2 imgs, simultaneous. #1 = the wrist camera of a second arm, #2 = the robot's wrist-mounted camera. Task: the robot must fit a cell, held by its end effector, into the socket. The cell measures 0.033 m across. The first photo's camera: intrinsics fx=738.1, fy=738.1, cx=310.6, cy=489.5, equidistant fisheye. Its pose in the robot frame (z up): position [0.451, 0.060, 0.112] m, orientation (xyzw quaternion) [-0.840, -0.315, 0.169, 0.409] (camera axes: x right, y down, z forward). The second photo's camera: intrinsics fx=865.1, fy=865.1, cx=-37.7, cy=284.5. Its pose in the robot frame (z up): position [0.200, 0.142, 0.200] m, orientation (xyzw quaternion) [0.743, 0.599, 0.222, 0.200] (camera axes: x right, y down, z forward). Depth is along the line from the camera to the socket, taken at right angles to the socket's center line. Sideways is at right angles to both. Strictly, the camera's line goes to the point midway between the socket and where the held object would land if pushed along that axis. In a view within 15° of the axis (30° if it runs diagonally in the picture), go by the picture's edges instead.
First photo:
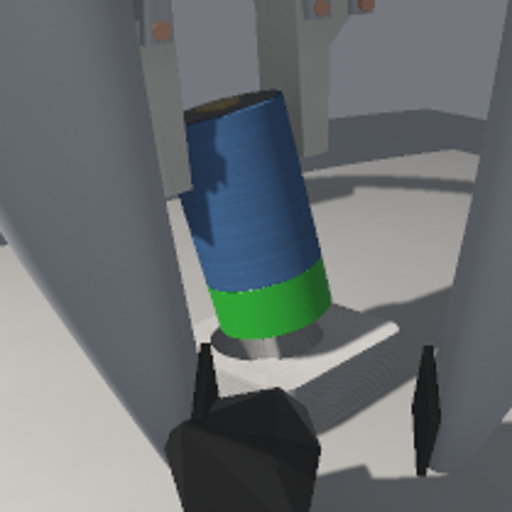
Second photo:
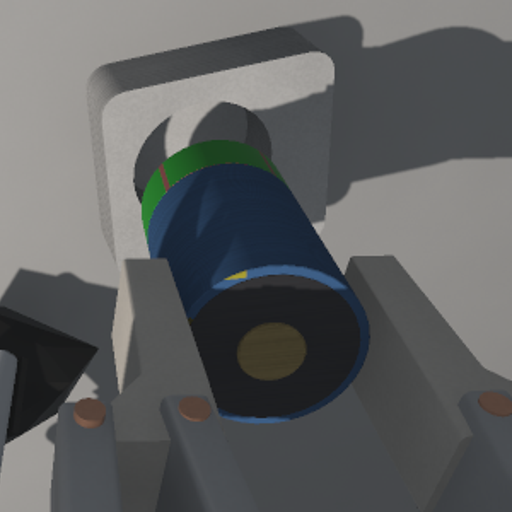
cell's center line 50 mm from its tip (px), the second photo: (257, 316)
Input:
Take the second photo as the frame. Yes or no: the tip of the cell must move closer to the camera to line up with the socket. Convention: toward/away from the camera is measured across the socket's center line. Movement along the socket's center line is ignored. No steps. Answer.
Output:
yes
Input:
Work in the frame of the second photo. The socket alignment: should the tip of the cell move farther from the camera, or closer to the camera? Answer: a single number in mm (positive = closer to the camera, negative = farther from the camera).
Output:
+4
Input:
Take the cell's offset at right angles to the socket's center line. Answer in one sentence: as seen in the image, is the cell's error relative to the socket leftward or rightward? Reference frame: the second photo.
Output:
Its error is leftward.
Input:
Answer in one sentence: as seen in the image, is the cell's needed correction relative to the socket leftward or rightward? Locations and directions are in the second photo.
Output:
Its needed correction is rightward.
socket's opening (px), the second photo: (202, 167)
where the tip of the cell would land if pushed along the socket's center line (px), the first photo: (277, 340)
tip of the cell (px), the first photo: (275, 311)
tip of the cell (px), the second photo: (212, 206)
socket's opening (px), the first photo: (266, 335)
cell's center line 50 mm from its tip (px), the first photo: (230, 146)
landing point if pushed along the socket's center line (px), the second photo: (199, 187)
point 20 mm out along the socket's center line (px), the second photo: (231, 208)
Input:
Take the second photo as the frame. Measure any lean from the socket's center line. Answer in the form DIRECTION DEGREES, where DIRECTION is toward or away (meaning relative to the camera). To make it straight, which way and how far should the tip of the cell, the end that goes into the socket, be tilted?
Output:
toward 10
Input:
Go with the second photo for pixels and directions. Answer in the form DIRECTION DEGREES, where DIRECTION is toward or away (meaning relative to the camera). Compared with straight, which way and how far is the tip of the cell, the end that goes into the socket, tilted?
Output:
away 10
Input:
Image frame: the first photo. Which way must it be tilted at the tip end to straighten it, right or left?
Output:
left
